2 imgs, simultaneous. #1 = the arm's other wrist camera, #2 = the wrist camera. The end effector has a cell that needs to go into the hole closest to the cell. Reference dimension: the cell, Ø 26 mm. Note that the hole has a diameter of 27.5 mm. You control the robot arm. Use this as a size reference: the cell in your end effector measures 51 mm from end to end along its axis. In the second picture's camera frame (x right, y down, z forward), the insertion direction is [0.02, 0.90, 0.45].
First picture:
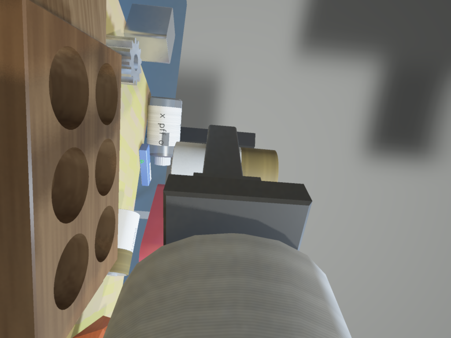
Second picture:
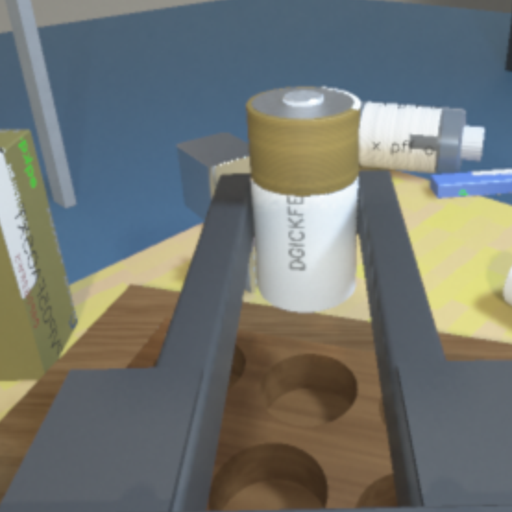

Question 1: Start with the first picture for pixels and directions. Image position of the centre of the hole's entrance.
[106, 167]
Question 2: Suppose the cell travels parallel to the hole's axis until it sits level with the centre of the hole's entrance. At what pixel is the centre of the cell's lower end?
[111, 162]
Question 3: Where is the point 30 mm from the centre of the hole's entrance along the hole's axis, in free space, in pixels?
[170, 172]
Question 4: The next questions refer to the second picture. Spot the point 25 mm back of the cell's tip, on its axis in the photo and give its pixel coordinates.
[305, 199]
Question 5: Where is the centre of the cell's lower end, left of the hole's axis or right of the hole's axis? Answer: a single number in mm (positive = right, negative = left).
0.3
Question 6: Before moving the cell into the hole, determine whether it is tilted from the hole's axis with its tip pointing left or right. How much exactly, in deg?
0 degrees
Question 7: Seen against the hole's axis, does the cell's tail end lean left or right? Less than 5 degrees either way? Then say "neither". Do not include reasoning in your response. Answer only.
neither
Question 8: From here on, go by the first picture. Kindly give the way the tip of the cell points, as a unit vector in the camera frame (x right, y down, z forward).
[-0.99, -0.09, -0.05]
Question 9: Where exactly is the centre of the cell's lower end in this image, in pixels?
[174, 167]
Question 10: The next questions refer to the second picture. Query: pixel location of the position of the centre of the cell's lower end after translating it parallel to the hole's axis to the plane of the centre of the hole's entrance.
[309, 372]
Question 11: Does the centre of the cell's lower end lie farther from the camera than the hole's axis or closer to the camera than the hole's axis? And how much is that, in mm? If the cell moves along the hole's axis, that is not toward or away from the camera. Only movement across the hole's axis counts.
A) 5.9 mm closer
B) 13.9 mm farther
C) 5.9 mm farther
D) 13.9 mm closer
C
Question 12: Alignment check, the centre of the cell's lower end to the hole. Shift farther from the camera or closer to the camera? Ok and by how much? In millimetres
5.9 mm closer
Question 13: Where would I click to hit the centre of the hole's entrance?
[308, 387]
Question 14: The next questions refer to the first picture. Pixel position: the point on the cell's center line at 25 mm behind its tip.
[223, 171]
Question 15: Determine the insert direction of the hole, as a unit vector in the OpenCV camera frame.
[-1.00, -0.08, -0.05]
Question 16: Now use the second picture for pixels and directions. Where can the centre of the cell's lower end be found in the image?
[306, 283]
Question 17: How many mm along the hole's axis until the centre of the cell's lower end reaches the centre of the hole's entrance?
31.2 mm
